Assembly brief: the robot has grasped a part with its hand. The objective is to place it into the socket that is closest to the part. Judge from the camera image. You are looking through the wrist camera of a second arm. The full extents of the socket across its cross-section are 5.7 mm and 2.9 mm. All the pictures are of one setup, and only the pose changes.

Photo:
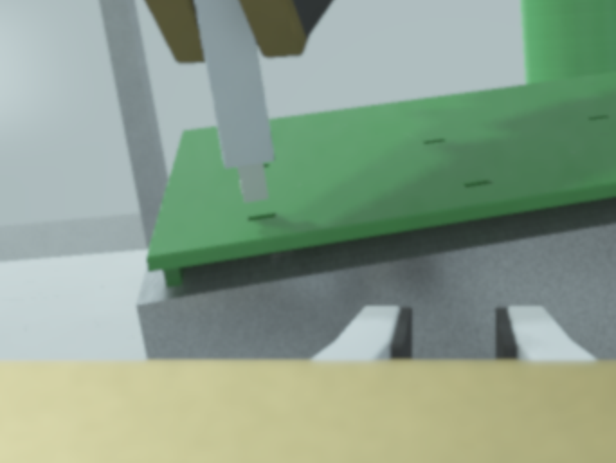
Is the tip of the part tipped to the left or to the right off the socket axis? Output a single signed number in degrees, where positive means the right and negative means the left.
0
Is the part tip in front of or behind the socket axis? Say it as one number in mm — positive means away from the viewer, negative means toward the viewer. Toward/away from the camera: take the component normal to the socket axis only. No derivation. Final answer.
1
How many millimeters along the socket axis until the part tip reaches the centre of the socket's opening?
3 mm

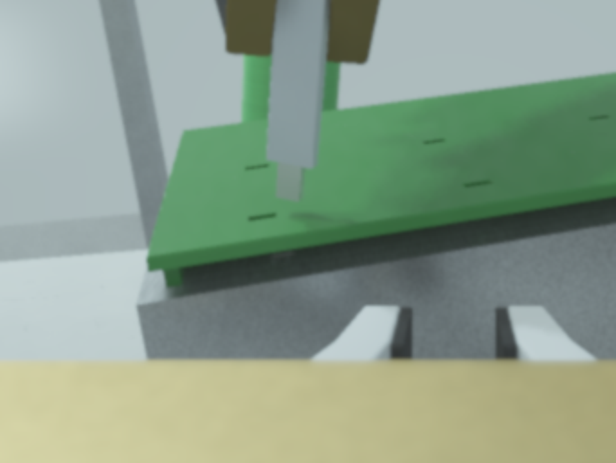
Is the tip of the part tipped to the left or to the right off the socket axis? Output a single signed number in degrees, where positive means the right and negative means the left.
-12
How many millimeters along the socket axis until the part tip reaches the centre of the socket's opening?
3 mm

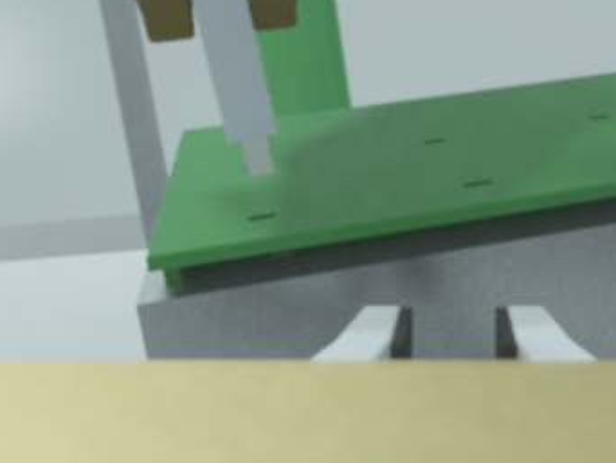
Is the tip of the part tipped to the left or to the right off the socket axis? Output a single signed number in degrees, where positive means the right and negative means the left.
4
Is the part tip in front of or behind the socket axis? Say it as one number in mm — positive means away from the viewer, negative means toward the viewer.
1
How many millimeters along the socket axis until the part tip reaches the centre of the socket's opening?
9 mm

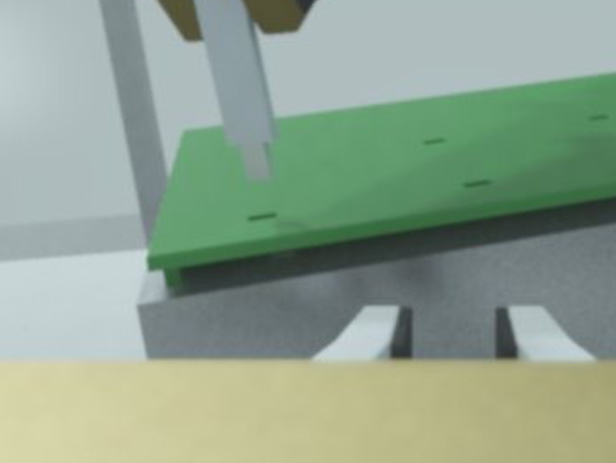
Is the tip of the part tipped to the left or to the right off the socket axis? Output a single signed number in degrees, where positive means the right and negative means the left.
3
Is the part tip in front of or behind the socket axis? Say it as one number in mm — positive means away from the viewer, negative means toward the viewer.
0
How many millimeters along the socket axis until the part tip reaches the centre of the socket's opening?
8 mm

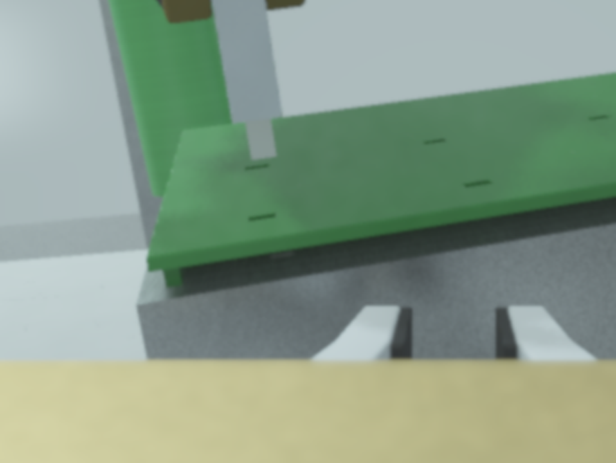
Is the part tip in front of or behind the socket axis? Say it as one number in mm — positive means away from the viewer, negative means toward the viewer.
3
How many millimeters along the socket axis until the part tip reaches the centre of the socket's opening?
11 mm

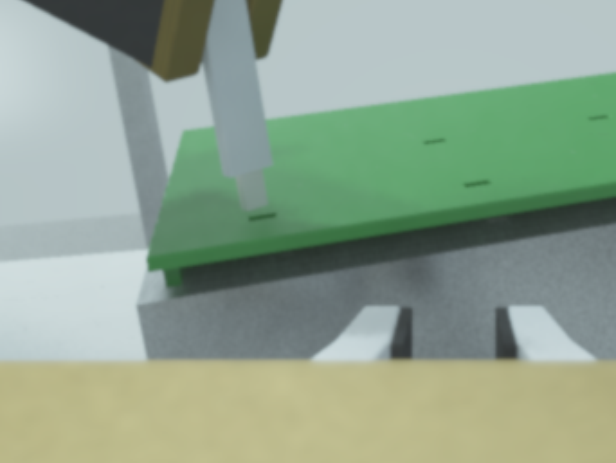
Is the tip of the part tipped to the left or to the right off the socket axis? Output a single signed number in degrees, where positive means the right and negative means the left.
0
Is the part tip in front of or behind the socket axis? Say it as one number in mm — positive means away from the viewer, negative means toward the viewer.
0
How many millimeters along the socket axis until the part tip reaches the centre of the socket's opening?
2 mm

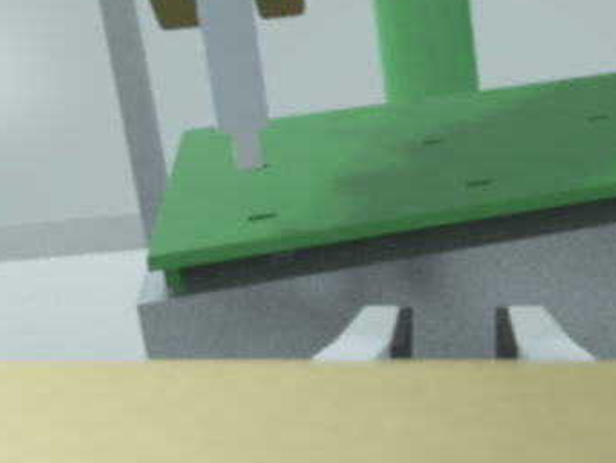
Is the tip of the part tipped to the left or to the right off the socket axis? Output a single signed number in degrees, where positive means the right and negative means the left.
-1
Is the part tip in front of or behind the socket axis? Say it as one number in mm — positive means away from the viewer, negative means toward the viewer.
-1
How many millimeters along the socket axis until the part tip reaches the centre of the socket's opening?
11 mm
